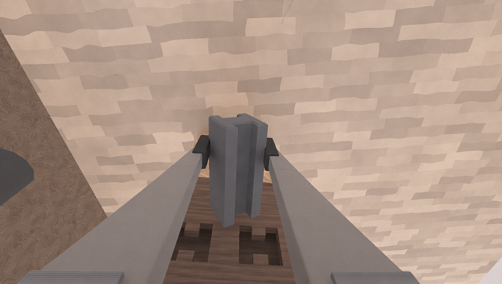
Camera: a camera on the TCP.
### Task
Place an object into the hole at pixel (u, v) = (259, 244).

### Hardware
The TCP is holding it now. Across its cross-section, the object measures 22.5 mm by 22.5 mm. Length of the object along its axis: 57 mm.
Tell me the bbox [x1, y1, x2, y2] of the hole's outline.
[238, 225, 282, 265]

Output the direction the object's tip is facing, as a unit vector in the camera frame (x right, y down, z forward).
[-0.06, 0.93, 0.36]

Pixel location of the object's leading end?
x=233, y=210

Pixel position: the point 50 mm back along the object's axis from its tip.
x=236, y=131

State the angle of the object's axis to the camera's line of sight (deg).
51°

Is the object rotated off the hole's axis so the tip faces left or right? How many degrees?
Right, 5°

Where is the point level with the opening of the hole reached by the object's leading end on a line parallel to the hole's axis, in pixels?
x=231, y=225

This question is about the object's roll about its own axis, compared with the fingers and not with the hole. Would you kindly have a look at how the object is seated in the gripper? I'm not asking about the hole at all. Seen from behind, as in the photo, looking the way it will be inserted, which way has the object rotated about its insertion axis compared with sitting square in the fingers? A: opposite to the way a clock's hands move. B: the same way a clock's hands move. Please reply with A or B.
A

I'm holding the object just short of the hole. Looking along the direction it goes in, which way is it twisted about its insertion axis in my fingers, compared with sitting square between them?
Counterclockwise

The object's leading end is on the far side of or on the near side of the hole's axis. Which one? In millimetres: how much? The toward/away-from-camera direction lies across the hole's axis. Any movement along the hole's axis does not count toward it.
Far side, 8.6 mm

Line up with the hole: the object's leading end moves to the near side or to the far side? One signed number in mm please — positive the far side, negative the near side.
-8.6

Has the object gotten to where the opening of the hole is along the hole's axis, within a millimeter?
No

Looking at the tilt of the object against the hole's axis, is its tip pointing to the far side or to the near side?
Near side

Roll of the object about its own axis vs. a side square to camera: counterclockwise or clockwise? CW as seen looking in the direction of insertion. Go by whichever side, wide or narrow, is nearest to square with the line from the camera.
Counterclockwise

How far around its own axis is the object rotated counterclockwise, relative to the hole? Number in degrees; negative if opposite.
27

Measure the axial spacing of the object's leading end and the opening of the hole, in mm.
13.7 mm
